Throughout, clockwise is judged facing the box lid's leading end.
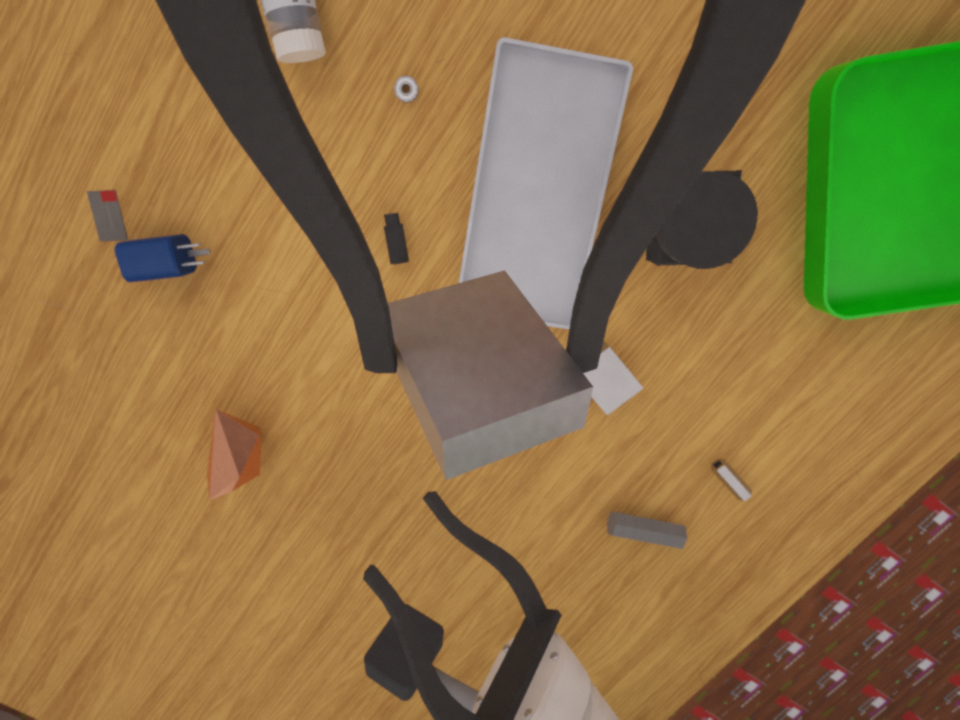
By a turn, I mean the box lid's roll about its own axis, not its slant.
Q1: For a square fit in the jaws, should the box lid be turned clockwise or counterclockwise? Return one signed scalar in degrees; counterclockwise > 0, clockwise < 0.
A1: 24
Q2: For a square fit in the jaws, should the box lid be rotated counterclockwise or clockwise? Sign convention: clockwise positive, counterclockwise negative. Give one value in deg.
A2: -24
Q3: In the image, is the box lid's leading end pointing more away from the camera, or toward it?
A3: away
